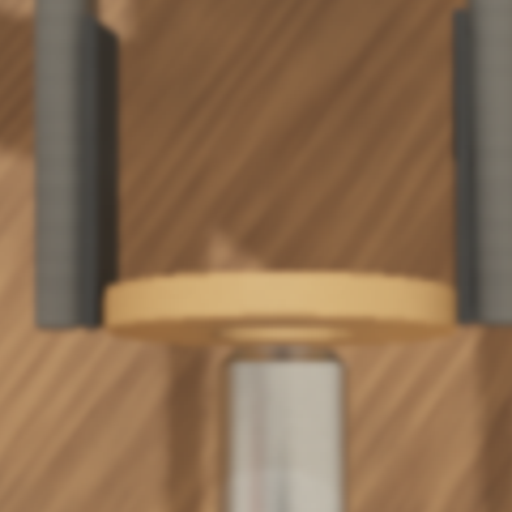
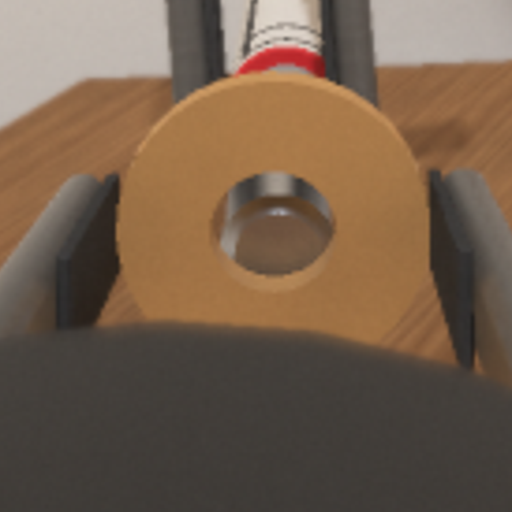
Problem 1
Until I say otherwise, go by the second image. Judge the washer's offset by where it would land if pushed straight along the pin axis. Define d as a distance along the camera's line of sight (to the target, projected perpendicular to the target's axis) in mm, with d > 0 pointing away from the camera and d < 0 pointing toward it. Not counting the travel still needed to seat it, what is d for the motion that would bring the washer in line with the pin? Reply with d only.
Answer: 5.7
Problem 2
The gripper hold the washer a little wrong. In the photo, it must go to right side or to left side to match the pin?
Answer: Right side
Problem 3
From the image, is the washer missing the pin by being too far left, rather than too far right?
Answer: Yes
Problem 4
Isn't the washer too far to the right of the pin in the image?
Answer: No
